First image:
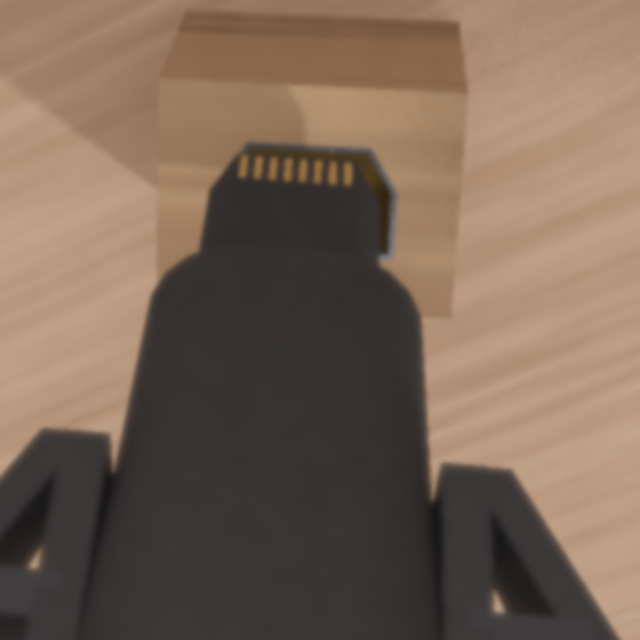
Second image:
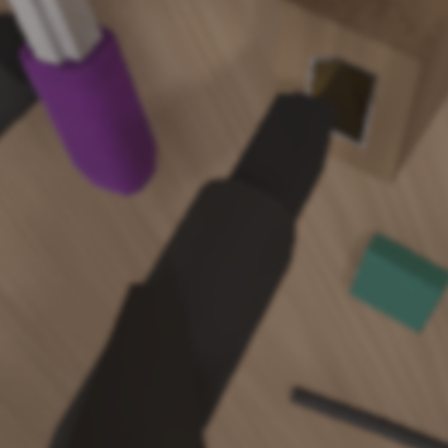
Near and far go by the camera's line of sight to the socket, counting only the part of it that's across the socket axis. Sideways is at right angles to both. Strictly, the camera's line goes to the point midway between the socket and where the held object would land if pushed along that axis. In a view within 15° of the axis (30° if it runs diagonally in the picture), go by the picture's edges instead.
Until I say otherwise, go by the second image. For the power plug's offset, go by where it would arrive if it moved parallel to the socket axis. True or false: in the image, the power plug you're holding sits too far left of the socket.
True

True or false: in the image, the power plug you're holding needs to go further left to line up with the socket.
False

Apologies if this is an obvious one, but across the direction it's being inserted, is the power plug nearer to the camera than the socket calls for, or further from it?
further

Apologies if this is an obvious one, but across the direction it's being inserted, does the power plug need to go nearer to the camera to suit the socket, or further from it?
nearer

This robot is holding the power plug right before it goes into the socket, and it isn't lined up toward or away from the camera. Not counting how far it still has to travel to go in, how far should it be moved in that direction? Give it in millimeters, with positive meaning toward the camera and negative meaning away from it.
+1 mm

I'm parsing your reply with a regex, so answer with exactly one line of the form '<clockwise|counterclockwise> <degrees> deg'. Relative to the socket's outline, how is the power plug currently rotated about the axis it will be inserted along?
clockwise 1.9 deg

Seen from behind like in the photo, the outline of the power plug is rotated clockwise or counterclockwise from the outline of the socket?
clockwise

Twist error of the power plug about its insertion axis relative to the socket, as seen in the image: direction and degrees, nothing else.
clockwise 1.9°

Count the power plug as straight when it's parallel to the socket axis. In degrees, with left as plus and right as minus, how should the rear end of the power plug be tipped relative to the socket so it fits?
+5.4°

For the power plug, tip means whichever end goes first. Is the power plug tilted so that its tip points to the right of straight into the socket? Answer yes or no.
no

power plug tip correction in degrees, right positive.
5.4

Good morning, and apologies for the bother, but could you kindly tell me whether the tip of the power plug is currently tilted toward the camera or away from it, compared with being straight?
Away
